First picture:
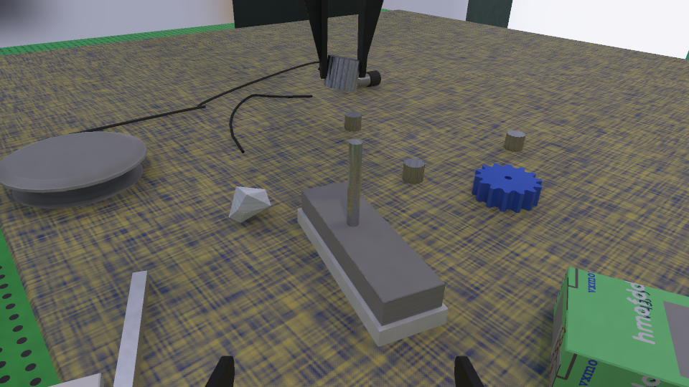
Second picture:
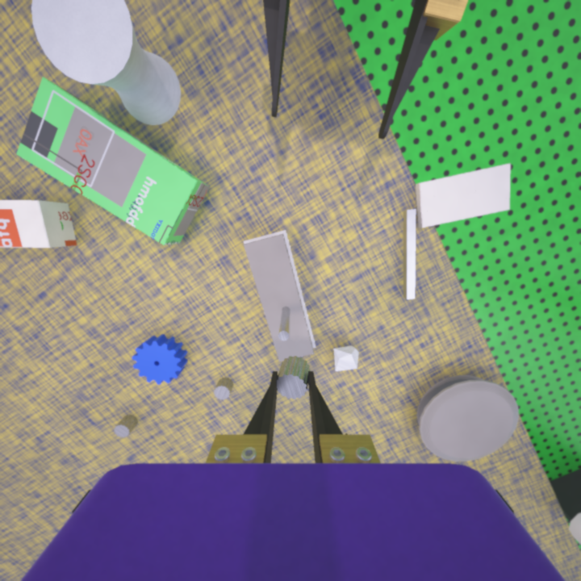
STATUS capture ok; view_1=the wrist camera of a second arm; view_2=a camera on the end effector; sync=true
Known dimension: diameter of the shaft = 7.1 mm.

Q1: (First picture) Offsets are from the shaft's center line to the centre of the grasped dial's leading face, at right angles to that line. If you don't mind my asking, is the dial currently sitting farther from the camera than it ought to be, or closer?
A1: farther
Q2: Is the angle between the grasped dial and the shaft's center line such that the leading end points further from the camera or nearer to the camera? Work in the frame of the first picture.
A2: nearer
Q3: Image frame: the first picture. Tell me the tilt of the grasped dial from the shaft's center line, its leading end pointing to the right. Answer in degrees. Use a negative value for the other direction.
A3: -9
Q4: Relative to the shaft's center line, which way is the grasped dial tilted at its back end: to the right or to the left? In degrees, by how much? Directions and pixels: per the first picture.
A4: 9 degrees right
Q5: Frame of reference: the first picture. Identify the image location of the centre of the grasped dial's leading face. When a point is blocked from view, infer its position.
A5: [339, 87]
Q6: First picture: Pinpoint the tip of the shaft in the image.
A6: [355, 141]
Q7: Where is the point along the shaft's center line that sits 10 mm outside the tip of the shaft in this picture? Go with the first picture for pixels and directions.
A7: [356, 123]
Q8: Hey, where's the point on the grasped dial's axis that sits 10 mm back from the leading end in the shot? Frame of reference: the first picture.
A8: [343, 67]
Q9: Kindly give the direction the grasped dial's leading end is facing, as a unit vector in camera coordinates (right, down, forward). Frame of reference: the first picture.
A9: [-0.17, 0.93, 0.34]
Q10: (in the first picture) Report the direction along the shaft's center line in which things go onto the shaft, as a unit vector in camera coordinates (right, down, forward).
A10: [-0.02, 0.87, 0.50]
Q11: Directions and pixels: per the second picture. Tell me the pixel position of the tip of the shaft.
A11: [283, 335]
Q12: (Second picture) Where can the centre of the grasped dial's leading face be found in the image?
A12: [295, 367]
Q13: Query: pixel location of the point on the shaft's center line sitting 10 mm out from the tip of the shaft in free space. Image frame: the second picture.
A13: [283, 343]
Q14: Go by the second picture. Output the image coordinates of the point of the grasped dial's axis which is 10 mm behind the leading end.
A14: [292, 380]
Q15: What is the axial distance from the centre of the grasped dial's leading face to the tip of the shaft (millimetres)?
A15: 26
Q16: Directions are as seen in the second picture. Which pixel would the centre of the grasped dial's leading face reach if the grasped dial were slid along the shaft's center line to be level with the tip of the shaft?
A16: [295, 345]
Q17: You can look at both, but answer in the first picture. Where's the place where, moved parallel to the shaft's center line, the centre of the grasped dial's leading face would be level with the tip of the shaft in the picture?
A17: [339, 137]
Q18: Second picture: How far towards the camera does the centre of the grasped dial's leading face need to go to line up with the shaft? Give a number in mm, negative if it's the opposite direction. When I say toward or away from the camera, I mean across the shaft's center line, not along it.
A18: 6
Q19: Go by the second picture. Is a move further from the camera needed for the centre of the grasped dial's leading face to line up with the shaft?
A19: no
